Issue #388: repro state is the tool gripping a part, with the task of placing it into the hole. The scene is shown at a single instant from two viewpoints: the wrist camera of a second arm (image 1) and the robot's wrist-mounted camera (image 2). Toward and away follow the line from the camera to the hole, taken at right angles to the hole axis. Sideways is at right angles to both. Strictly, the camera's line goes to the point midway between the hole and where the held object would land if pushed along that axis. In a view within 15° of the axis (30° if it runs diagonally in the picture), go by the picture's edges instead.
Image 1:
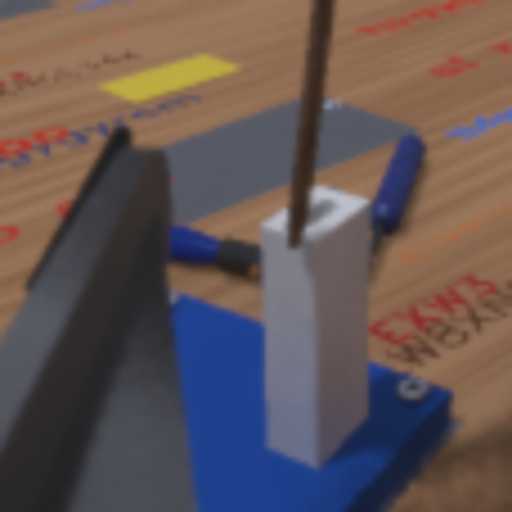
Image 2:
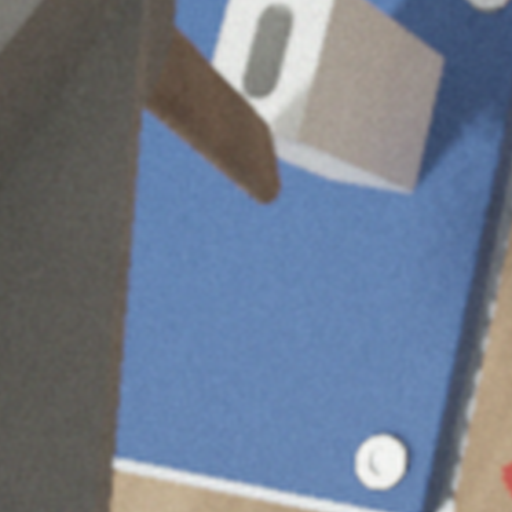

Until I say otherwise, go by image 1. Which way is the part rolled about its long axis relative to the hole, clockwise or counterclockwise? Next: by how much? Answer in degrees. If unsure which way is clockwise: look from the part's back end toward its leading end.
Counterclockwise, 25 degrees
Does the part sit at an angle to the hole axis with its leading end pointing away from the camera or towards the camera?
Towards
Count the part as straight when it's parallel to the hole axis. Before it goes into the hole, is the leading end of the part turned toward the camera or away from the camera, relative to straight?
toward
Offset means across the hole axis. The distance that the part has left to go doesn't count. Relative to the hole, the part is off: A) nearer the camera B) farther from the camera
A
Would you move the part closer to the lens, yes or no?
No
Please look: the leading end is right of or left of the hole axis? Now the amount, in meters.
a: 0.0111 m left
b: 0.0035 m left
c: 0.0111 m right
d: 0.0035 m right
b
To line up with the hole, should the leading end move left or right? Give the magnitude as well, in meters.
Right, 0.0035 m
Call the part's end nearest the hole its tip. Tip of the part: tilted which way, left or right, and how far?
7° to the left
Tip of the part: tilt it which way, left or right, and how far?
7° to the right
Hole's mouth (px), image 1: (316, 212)
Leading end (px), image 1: (295, 242)
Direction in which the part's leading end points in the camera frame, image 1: [-0.14, 0.94, 0.31]
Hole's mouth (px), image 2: (268, 50)
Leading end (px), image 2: (270, 168)
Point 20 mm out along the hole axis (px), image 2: (194, 8)
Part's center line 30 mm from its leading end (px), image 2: (187, 91)
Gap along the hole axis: 0.0011 m
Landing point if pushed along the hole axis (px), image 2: (274, 170)
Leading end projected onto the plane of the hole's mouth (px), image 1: (295, 248)
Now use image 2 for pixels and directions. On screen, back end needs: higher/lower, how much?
Lower, 7°
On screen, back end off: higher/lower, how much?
Higher, 7°
